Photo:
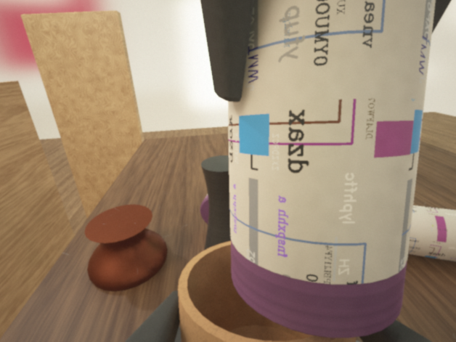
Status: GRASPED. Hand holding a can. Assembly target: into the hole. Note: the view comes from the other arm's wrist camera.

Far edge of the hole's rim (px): (268, 242)
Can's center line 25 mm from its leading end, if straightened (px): (310, 208)
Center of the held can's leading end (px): (307, 278)
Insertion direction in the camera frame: [0.02, 0.99, 0.17]
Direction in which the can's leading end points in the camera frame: [0.02, 0.99, 0.17]
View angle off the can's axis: 57 degrees
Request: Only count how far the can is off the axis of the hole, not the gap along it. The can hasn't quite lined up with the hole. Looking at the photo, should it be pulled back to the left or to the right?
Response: It should be pulled back to the left.
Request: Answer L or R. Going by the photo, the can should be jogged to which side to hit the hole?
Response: L
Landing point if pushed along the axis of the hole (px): (307, 287)
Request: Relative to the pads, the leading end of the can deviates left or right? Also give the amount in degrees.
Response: 0 degrees
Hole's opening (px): (263, 276)
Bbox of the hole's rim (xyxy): [187, 241, 347, 341]
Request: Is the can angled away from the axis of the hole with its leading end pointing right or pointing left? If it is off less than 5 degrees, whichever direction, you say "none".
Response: none
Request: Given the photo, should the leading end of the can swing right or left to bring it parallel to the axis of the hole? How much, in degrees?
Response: 0 degrees
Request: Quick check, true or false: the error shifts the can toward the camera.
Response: True
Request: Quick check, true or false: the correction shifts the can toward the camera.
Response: False
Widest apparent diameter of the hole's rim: 161 px
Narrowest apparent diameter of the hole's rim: 98 px
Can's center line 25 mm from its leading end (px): (310, 208)
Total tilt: 0 degrees
